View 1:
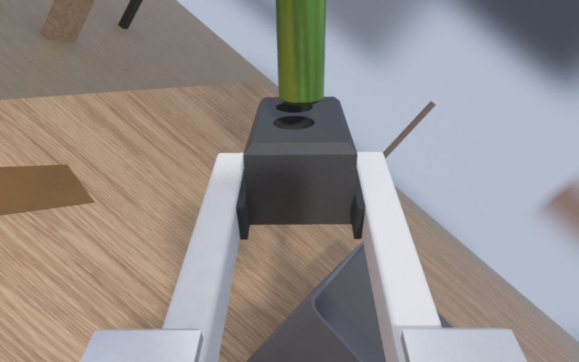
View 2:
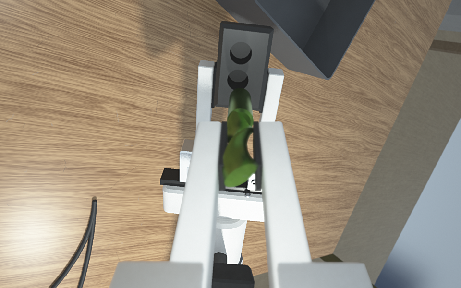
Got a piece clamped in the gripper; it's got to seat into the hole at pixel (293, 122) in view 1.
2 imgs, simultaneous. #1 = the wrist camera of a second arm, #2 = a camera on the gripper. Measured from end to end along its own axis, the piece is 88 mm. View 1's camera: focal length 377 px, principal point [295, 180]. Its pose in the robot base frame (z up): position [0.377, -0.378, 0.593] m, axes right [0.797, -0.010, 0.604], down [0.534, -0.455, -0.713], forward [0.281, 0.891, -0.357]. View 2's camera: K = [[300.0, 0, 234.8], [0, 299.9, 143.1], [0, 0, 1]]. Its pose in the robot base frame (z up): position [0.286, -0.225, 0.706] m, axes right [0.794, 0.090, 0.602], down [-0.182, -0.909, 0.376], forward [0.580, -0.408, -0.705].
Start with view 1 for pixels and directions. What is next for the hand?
Shift the piece 2 mm left and 8 mm farther from the camera. Then guide it straight in.
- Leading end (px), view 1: [301, 100]
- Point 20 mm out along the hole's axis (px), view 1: [292, 55]
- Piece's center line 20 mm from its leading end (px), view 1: [300, 23]
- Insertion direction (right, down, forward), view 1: [0.01, 0.88, 0.47]
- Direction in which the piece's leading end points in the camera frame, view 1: [0.01, 0.88, 0.47]
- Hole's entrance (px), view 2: [237, 80]
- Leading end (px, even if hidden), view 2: [240, 97]
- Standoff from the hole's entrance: 9 mm
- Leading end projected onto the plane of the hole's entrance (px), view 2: [240, 93]
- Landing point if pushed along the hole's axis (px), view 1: [301, 131]

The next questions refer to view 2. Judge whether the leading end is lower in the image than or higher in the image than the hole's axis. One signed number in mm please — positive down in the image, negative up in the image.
8

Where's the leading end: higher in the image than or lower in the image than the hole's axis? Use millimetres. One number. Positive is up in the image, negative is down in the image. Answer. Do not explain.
-8
